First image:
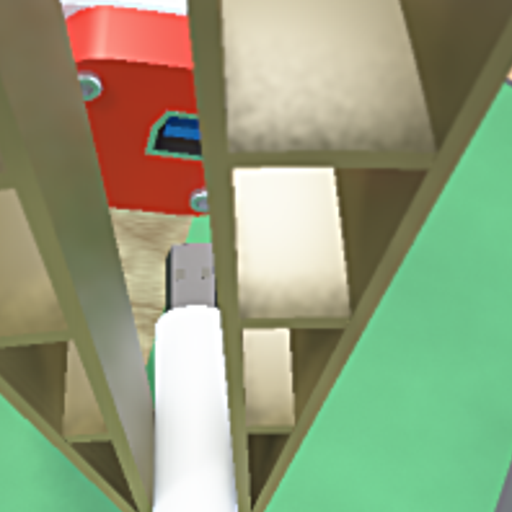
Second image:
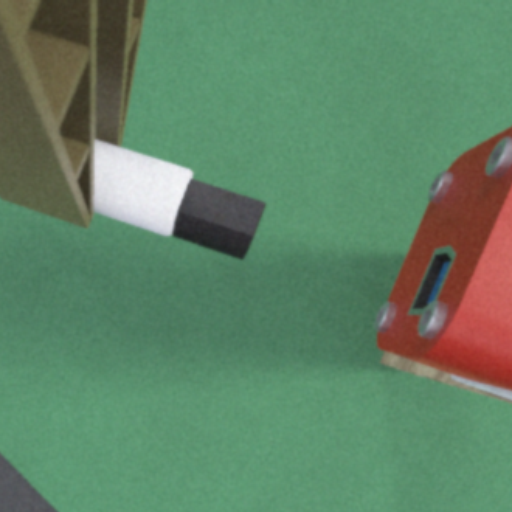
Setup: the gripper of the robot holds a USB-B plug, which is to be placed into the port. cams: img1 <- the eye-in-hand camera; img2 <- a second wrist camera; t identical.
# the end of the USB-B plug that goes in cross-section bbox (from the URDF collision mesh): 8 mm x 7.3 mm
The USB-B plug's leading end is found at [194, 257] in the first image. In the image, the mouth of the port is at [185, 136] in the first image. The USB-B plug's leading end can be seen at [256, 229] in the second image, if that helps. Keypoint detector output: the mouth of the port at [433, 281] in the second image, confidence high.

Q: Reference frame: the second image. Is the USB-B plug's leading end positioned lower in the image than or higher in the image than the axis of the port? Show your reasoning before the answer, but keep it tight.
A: Tip at [256, 229], port at [433, 281]
Gap along the axis ≈ 27.2 mm
Pushed straight in, it lands at [433, 287]
Its miss has a component of 6.6 px down in the image
Scale that way ≈ 7.05 px/mm
Offset = 6.6 / 7.05 = 0.9 mm
=> Lower

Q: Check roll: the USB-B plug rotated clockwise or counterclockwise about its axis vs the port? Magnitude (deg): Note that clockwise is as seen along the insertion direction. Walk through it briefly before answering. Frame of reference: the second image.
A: Across its tip, its midline runs from [247, 252] to [264, 205]
Matched to the port, that would run from [246, 254] to [265, 203]
So it's rolled about 16° counterclockwise
=> Counterclockwise, 16°

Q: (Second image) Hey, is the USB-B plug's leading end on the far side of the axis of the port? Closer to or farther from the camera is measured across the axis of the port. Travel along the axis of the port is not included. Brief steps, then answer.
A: The second image: tip at [256, 229], port at [433, 281]
The first image: tip at [194, 257], port at [185, 136]
Let g be the gap along the axis, d the offset away from the second image's camera, and s the offset downward in the second image
s ≈ 0.9 mm
In the second image it looks 25.7 mm out along the axis: 0.96 g + 0.28 d = 25.7
In the first image it looks 17.7 mm out along the axis: 0.68 g + 0.69 d + 0.24 s = 17.7
Solving: g = 27.2 mm, d = -1.5 mm
=> No

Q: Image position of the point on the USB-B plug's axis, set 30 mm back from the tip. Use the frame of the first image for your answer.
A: [195, 443]

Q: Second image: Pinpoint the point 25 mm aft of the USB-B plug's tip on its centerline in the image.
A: [103, 178]

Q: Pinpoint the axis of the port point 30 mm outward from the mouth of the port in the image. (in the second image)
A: [240, 217]

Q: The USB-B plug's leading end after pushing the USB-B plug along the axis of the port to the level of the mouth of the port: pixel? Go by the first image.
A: [193, 131]
